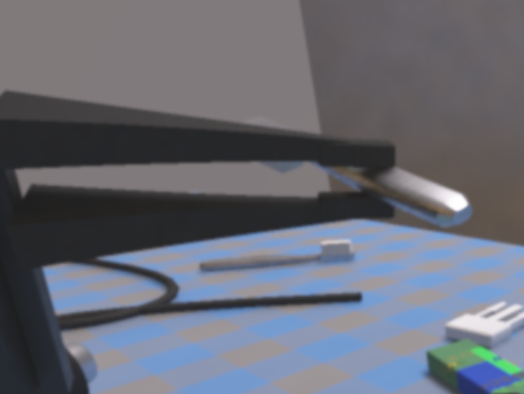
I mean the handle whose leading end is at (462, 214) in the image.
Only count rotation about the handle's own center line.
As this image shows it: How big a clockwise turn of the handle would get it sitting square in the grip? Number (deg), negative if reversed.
14.9

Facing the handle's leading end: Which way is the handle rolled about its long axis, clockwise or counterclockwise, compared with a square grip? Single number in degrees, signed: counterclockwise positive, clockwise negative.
14.9

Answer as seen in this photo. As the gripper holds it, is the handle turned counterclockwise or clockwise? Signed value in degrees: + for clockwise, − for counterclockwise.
-14.9

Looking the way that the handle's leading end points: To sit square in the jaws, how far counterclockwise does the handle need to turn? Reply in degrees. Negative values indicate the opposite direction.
14.9
